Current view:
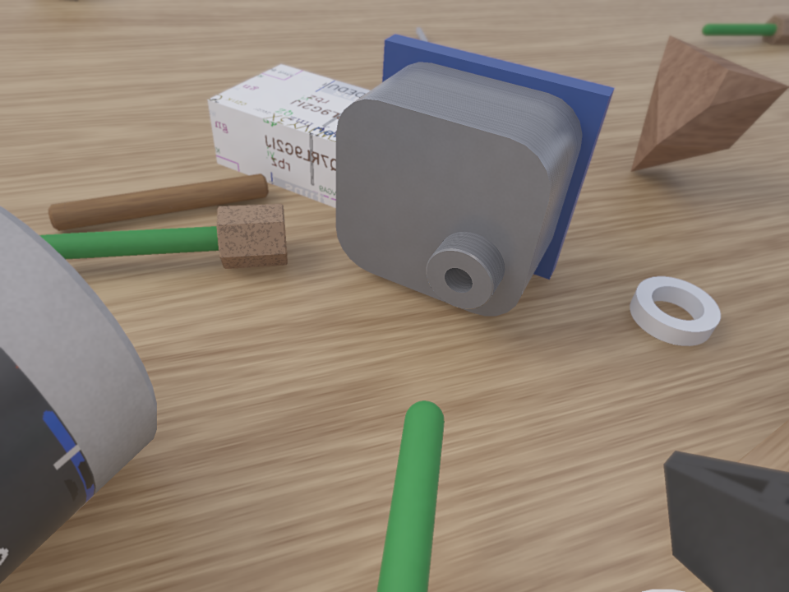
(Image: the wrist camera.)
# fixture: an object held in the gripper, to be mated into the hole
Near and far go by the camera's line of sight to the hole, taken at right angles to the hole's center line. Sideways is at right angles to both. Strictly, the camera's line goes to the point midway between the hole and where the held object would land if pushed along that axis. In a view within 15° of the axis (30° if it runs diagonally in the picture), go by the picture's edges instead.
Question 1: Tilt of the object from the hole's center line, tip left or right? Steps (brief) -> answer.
Tip at (426, 405)
30 mm back along its center line: (406, 561)
If it were straight, that would be at (345, 539)
The difference has a component of 62.8 px right
At about 6.56 px/mm, that's 62.8 / 6.56 = 9.6 mm
Its rear end leans asin(9.6 / 30) = 19° that way, so its tip points left
So: left
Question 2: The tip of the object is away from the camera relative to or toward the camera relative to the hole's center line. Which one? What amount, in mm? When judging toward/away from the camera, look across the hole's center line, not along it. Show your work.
Tip at (426, 405), hole at (458, 280)
Gap along the axis ≈ 45.0 mm
Pushed straight in, it lands at (504, 276)
Its miss has a component of 28.0 px toward the camera
Scale that way ≈ 3.03 px/mm
Offset = 28.0 / 3.03 = 9.2 mm
So: toward, 9.2 mm
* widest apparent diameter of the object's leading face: 18 px
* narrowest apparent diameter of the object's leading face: 11 px
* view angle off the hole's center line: 42 degrees
